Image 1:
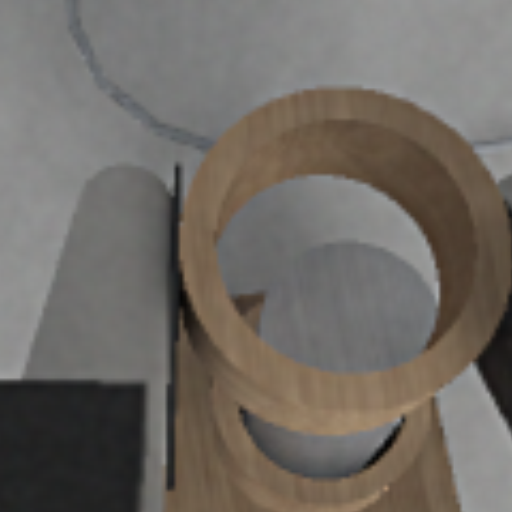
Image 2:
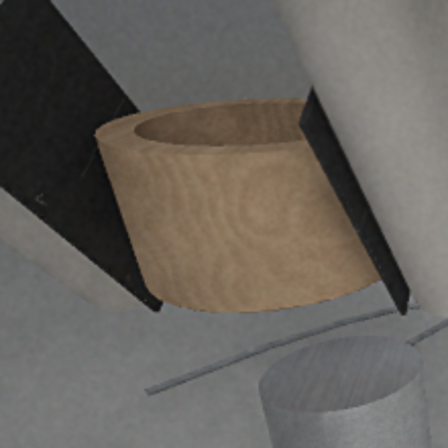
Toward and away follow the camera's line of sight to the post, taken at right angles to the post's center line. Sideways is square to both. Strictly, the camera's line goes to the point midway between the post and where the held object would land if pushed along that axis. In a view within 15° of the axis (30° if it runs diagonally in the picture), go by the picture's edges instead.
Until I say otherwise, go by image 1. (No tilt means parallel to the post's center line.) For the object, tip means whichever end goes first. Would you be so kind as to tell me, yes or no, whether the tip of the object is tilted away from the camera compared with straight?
Yes
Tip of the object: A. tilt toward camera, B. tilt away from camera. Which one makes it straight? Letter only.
A
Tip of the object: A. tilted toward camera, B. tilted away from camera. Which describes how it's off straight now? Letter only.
B
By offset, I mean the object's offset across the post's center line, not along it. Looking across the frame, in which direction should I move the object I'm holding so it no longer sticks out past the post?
To the right.
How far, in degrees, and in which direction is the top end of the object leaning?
2° to the right
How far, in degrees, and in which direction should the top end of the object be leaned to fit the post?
2° to the left
